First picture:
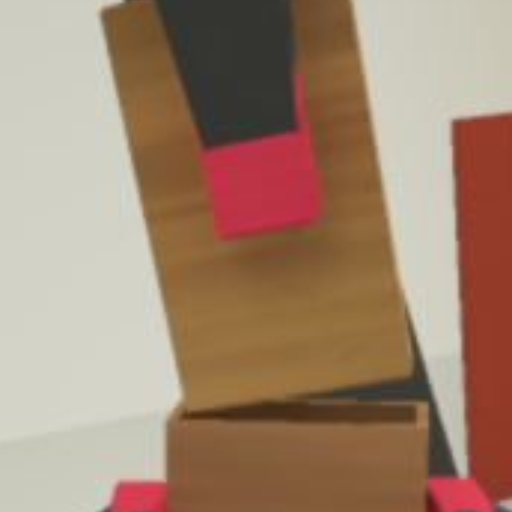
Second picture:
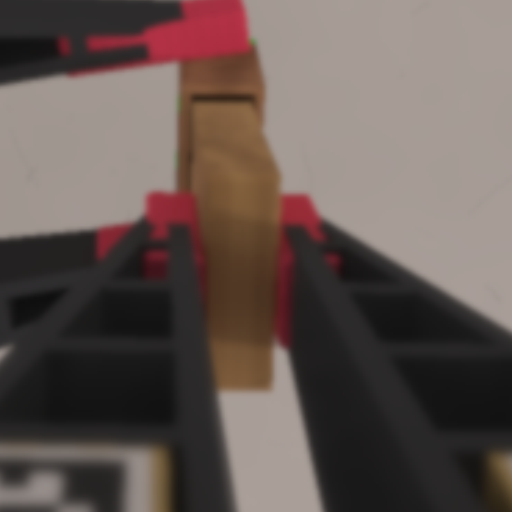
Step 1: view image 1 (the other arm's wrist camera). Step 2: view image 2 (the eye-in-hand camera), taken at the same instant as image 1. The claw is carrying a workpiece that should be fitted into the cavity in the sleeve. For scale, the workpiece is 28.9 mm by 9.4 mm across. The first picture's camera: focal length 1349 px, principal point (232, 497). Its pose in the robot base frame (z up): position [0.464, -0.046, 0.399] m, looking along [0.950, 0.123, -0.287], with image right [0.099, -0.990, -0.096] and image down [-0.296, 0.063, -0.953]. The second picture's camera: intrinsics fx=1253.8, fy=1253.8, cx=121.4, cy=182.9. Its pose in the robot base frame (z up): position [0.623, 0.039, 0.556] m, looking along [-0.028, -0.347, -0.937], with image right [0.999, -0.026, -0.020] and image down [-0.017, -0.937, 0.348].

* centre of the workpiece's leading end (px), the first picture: (301, 389)
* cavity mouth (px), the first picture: (299, 412)
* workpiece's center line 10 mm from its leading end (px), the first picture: (286, 313)
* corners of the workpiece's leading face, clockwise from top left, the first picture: (202, 399), (409, 364), (408, 377), (192, 414)
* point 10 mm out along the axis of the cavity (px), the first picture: (299, 335)
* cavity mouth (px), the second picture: (220, 178)
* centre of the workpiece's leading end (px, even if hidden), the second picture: (219, 188)
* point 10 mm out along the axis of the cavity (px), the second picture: (223, 205)
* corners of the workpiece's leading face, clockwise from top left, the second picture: (196, 105), (247, 105), (241, 268), (192, 267)
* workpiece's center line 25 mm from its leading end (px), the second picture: (228, 231)
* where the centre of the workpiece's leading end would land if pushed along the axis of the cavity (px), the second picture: (218, 180)
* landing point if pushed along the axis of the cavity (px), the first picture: (301, 412)
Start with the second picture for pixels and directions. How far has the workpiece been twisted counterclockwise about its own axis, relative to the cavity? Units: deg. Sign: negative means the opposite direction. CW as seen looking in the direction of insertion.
0.0
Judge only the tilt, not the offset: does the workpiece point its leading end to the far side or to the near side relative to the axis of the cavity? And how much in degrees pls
11.0° to the far side
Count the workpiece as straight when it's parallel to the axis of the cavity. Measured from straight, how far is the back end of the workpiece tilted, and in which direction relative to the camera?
11.0°, toward the camera
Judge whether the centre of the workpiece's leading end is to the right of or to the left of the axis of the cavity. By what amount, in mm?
0 mm
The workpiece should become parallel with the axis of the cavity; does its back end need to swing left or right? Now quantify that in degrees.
1.4° left
